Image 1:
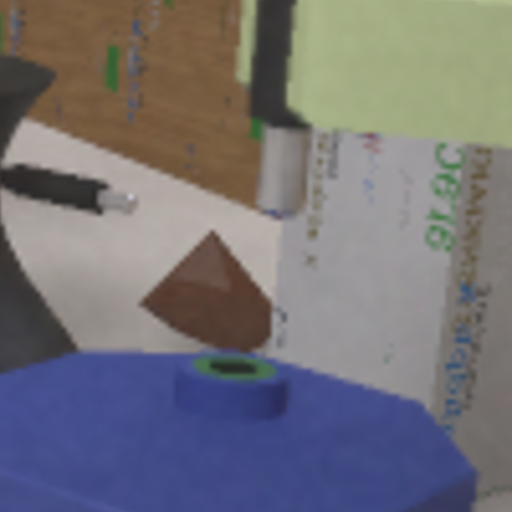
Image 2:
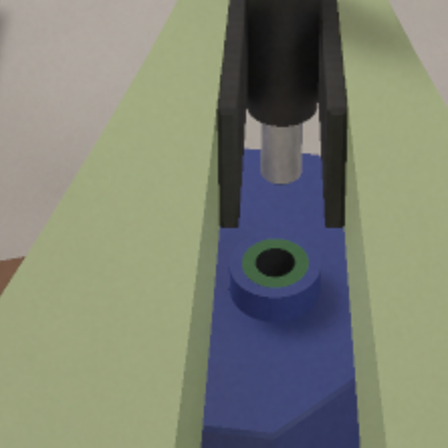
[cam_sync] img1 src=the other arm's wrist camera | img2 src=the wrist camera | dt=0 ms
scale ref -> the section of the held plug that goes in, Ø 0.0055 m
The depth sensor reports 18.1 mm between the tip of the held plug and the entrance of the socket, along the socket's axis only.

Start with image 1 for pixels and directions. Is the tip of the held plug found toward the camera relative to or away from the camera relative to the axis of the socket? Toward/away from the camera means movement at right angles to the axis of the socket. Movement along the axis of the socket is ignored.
Away
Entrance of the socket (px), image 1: (233, 367)
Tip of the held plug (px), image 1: (280, 214)
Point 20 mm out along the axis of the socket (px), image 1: (249, 198)
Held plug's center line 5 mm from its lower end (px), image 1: (284, 171)
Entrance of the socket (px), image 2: (275, 262)
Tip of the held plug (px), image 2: (281, 175)
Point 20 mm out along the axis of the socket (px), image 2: (275, 145)
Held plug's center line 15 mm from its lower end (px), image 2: (282, 79)
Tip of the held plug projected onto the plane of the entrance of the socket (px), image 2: (280, 283)
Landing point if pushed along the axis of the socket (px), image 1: (265, 365)
